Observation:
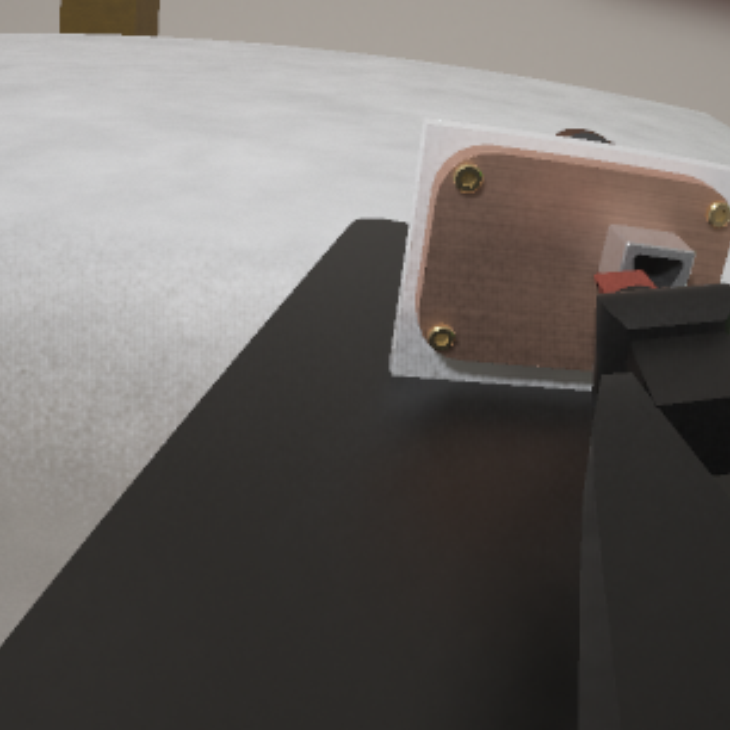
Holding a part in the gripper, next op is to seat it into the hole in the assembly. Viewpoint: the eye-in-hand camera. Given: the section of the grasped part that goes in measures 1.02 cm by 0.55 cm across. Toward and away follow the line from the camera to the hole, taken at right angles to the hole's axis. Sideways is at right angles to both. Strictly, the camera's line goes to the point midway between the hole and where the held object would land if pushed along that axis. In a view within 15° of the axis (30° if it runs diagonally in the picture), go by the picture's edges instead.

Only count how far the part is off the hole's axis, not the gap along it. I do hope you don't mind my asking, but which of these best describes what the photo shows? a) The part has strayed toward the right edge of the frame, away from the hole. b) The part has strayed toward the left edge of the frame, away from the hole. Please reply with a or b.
b

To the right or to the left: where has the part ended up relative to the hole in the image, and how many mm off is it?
To the left, 7.2 mm

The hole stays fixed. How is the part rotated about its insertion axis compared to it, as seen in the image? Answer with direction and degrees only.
counterclockwise 12 degrees

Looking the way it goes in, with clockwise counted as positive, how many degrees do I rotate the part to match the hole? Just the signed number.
+12

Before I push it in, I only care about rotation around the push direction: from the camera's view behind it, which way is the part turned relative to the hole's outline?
Counterclockwise
